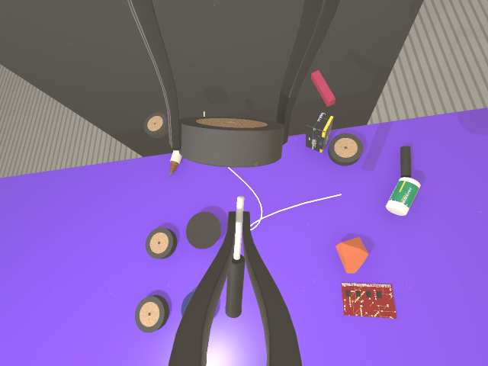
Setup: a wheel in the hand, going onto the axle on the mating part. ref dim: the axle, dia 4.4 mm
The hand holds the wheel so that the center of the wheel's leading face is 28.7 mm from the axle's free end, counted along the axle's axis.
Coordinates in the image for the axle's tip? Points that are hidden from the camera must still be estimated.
[240, 196]

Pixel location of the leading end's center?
[230, 153]

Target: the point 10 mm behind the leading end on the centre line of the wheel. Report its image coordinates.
[231, 134]

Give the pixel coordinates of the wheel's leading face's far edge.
[232, 143]

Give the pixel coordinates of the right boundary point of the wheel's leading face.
[280, 155]

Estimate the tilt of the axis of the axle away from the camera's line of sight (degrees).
66

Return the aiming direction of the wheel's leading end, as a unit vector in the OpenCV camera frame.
[-0.05, 0.94, 0.34]

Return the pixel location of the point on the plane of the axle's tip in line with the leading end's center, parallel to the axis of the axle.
[228, 201]

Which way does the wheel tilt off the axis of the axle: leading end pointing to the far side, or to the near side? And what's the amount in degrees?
0 degrees

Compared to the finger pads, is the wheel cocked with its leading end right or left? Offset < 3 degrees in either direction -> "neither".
neither

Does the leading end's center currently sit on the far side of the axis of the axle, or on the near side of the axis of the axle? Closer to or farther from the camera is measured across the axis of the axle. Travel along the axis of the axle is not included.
Near side

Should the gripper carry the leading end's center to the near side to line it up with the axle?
No

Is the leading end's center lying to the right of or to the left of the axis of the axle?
Left

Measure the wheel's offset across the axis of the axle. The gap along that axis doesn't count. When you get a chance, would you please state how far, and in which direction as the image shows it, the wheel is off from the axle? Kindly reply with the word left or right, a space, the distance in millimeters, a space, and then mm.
left 7.1 mm
